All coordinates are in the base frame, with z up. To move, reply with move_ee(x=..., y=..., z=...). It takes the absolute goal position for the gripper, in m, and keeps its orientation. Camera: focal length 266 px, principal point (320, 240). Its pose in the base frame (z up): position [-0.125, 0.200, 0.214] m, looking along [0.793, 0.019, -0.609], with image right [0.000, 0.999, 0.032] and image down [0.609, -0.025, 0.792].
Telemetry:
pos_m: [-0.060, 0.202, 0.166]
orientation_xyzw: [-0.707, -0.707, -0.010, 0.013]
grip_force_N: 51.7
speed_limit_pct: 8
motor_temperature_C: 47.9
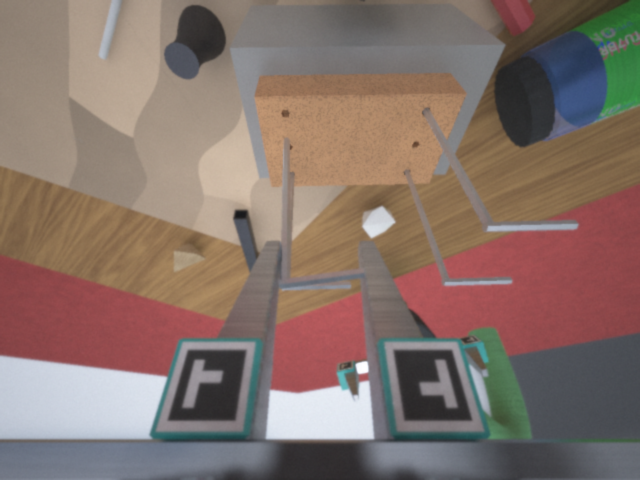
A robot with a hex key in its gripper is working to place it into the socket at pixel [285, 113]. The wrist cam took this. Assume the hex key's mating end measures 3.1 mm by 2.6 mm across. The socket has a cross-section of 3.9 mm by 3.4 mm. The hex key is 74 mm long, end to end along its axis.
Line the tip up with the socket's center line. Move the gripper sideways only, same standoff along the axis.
move_ee(x=-0.067, y=0.202, z=0.166)
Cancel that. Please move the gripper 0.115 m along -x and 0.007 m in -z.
move_ee(x=-0.175, y=0.202, z=0.159)
